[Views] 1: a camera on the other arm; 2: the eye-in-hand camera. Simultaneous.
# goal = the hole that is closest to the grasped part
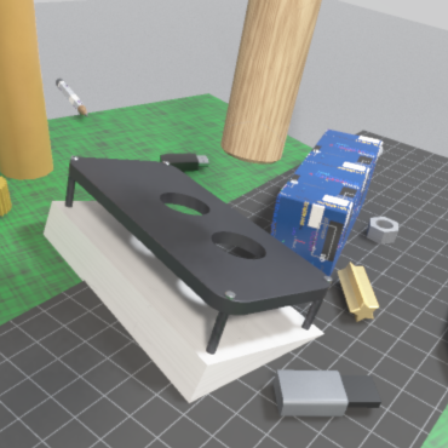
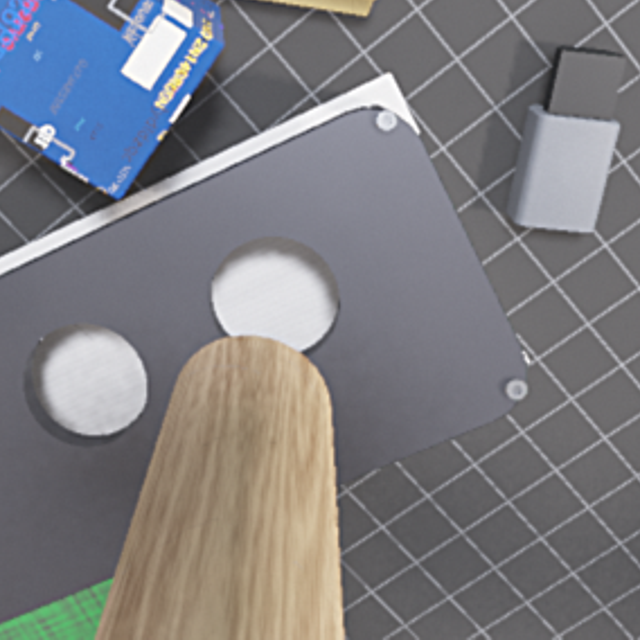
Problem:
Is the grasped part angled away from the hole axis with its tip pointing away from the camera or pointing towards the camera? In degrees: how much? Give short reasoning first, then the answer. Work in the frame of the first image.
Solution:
If it were straight, the grasped part would be seen about 77° from end-on
It's seen about 76° from end-on
Its rear end leans 77 - 76 = 1° towards the camera, so its tip points away from the camera
Final answer: Away, 1 degree

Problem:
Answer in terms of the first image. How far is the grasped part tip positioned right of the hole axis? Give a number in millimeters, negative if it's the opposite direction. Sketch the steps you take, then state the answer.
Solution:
Tip at (249, 155), hole at (238, 244)
Gap along the axis ≈ 46.2 mm
Pushed straight in, it lands at (223, 239)
Its miss has a component of 16.5 px left
Scale that way ≈ 1.86 px/mm
Offset = 16.5 / 1.86 = 8.9 mm
Final answer: -8.9

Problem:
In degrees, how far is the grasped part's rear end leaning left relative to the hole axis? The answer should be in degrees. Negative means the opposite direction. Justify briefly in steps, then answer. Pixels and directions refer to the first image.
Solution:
Tip at (249, 155)
50 mm back along its center line: (276, 39)
If it were straight, that would be at (285, 41)
The difference has a component of 10.0 px left
At about 2.31 px/mm, that's 10.0 / 2.31 = 4.3 mm
Its rear end leans asin(4.3 / 50) = 5° that way, so its tip points right
Final answer: 5
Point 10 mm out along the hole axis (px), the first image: (244, 228)
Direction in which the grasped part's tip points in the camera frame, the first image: [-0.18, 0.81, 0.56]
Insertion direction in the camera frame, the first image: [-0.26, 0.80, 0.53]
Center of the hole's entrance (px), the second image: (274, 300)
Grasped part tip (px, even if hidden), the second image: (251, 405)
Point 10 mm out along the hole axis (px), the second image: (272, 312)
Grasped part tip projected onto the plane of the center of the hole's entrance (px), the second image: (261, 335)
